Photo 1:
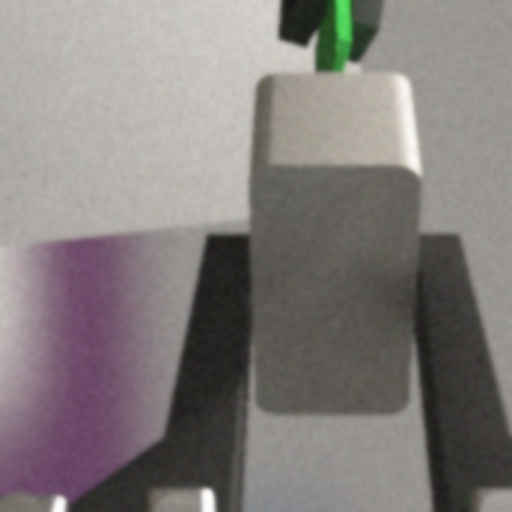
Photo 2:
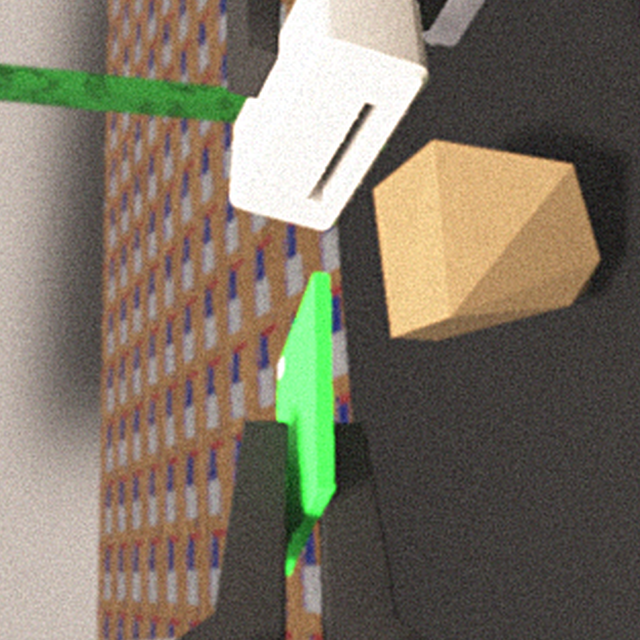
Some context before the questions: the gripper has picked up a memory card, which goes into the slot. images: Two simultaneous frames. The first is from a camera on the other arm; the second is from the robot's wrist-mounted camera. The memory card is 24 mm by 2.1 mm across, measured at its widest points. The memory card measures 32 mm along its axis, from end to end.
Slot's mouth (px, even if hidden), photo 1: (302, 196)
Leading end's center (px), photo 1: (332, 100)
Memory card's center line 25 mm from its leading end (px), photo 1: (330, 16)
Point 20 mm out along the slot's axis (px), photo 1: (303, 106)
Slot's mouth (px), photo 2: (343, 156)
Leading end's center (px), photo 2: (302, 321)
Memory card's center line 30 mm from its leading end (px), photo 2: (302, 519)
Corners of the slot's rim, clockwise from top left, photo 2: (365, 103), (383, 108), (323, 205), (307, 200)
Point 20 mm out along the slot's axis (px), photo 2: (347, 250)
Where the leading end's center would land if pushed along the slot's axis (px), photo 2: (303, 173)
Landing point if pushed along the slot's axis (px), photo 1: (336, 231)

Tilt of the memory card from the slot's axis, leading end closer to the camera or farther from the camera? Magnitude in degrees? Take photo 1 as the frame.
0°

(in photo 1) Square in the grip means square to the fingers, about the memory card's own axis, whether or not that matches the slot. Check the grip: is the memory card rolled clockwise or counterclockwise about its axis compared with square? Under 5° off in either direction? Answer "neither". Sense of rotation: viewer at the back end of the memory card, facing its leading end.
Clockwise

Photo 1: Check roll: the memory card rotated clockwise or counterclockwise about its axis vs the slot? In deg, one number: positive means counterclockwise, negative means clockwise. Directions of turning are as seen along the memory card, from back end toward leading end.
9

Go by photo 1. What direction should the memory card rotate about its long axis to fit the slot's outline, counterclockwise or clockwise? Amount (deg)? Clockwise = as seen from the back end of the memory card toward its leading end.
Clockwise, 9°

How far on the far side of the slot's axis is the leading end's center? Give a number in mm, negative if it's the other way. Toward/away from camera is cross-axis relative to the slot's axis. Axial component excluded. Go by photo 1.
6.5

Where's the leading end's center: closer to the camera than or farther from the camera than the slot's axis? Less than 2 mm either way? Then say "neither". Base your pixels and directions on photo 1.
Farther
